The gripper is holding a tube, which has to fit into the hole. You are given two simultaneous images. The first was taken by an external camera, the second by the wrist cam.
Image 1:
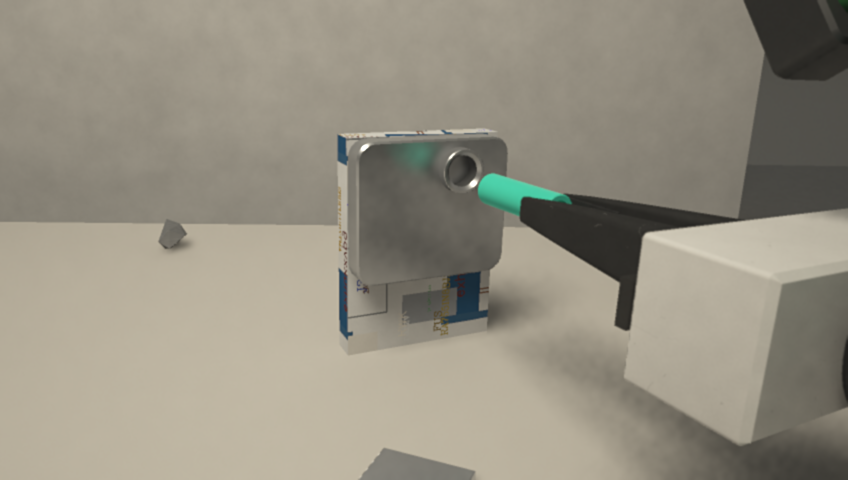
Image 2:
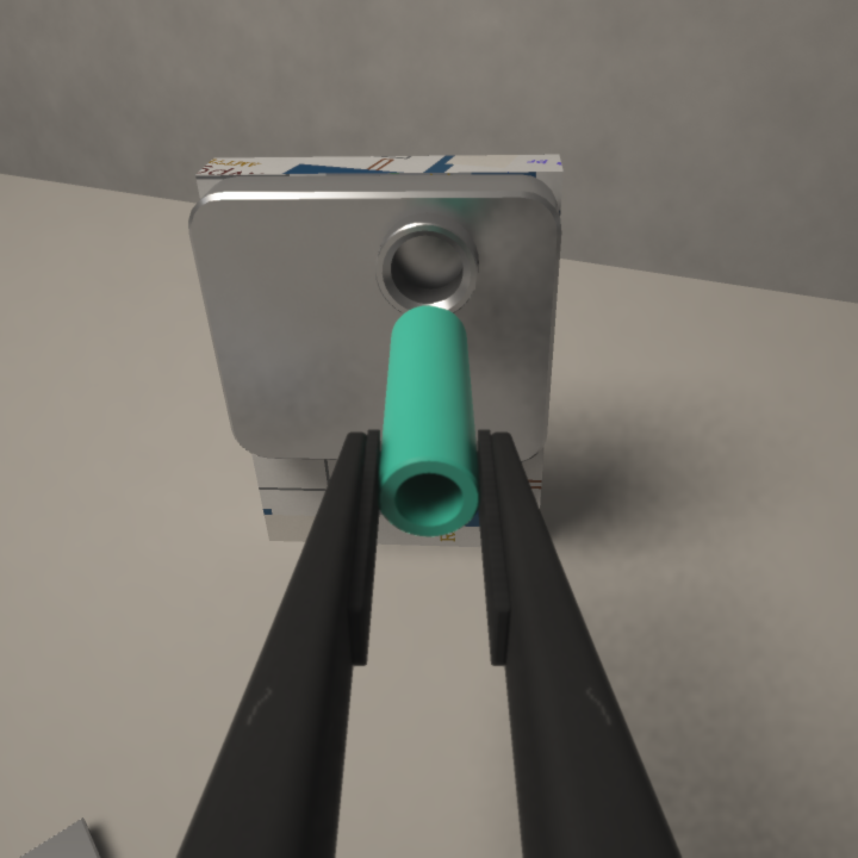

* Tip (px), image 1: (491, 189)
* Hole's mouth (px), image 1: (464, 171)
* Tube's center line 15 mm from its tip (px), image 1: (506, 194)
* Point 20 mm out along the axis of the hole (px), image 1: (481, 178)
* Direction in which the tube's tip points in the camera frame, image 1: [-0.49, -0.25, 0.83]
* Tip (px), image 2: (429, 340)
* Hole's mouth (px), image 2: (426, 273)
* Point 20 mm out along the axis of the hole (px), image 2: (419, 307)
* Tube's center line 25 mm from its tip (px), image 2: (429, 396)
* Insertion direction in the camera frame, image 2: [0.08, -0.57, 0.82]
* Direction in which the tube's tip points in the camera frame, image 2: [0.00, -0.56, 0.83]
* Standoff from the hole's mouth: 26.9 mm
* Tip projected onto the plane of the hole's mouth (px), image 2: (436, 291)
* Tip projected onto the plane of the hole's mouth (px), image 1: (468, 179)
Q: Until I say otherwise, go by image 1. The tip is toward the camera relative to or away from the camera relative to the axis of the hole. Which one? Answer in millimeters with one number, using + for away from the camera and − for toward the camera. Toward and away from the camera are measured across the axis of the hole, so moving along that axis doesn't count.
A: 4.3
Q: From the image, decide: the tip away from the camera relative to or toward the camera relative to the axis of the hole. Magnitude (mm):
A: Away, 4.3 mm
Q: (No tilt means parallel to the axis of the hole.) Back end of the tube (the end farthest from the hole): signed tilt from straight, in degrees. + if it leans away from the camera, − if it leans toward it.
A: 4°
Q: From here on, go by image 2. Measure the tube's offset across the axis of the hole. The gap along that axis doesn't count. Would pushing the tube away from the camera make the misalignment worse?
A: Yes
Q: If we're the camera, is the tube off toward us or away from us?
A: away from us
